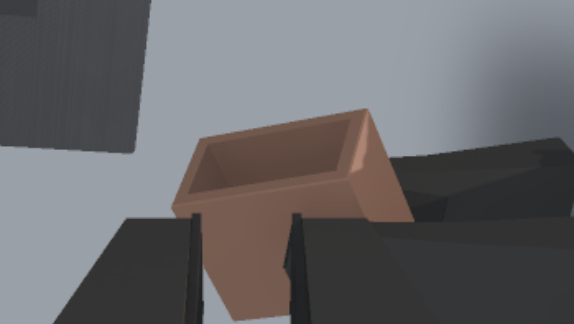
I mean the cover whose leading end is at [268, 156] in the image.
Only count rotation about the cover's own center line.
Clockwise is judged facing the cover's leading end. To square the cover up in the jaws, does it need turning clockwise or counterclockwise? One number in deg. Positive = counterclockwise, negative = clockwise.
23
